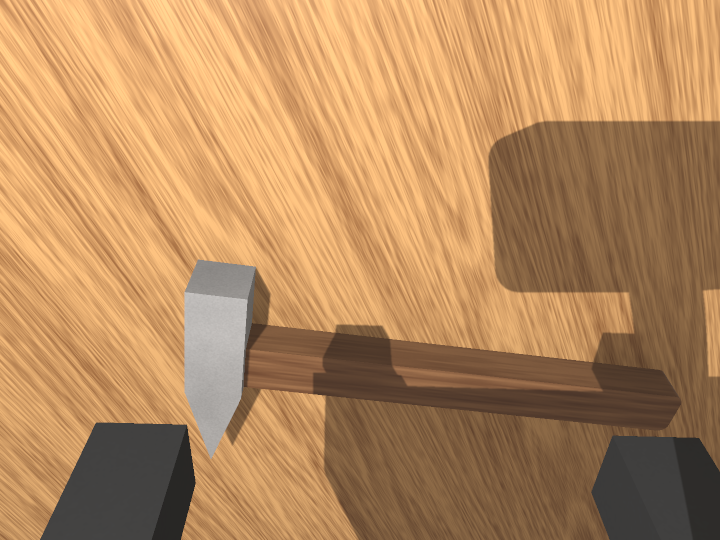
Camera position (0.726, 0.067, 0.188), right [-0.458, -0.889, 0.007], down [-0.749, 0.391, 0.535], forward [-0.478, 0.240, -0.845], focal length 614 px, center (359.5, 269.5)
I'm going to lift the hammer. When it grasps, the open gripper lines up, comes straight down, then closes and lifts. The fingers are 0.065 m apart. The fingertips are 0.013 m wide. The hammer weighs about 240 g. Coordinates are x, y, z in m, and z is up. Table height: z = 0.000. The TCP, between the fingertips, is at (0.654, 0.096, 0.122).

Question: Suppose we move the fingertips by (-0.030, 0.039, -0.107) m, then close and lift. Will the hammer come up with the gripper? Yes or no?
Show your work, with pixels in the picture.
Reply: Open fingertips: (219, 297) and (408, 303)
Their height above the table: 0.015 m
Way in: a finger hits the hammer at (214, 295).
Answer: No
